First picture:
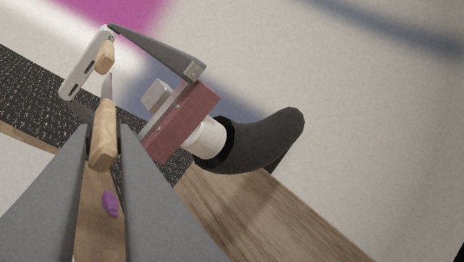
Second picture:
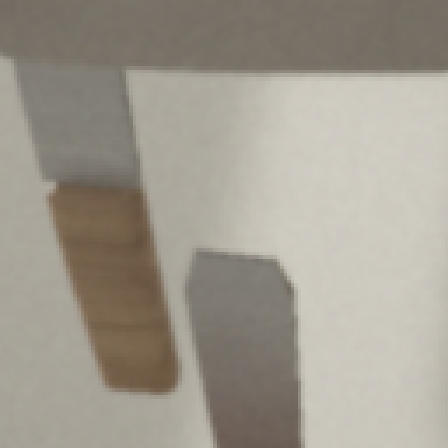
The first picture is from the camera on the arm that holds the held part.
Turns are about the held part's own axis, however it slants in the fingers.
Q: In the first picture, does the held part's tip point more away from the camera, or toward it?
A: Away
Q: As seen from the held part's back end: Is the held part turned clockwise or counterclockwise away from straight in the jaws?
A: Clockwise
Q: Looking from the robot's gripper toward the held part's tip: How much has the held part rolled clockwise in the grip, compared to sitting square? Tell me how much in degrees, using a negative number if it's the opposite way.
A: +30
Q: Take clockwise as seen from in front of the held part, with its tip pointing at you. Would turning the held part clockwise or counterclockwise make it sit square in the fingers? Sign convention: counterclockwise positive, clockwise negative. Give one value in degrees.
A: -30
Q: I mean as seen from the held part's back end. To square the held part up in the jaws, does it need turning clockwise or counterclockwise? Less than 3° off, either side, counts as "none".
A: Counterclockwise
